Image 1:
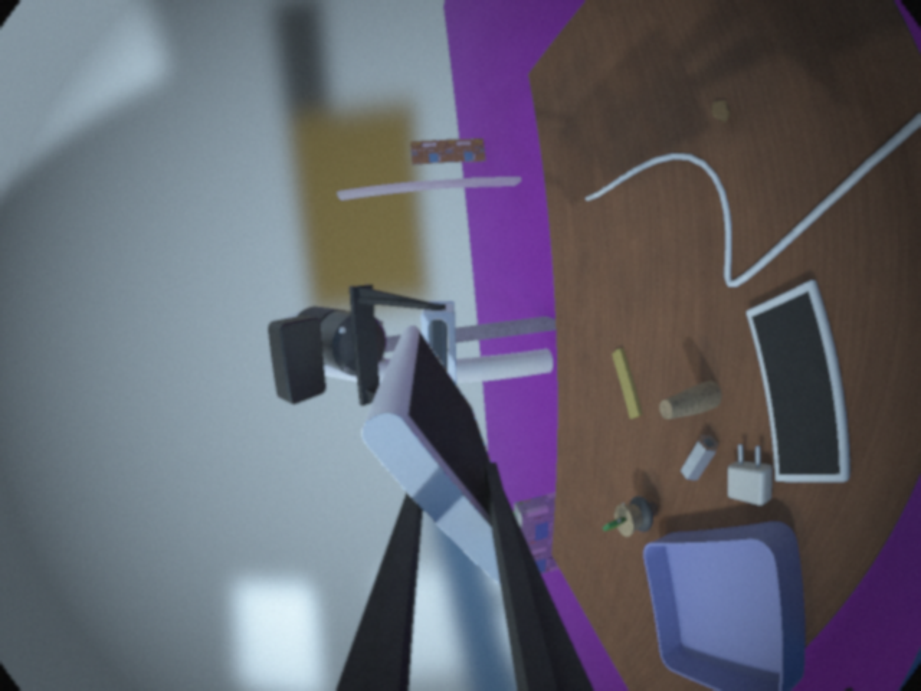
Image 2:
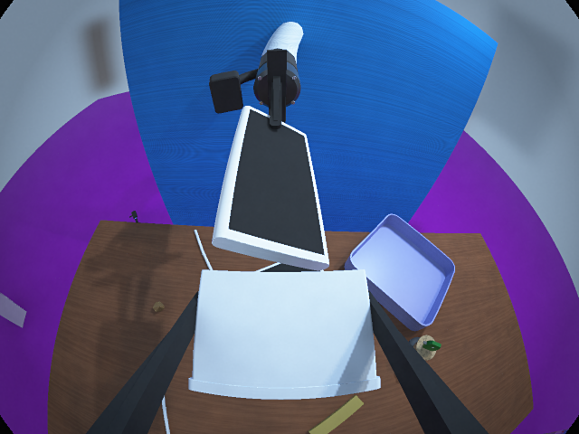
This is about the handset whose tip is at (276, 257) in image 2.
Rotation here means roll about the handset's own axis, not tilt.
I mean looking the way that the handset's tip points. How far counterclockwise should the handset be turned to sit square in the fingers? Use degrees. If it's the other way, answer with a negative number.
-32
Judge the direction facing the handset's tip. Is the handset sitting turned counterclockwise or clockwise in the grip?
Clockwise
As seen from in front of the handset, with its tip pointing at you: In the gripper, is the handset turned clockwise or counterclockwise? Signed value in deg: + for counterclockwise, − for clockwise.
-32
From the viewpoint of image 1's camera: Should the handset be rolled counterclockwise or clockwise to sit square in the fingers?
Clockwise
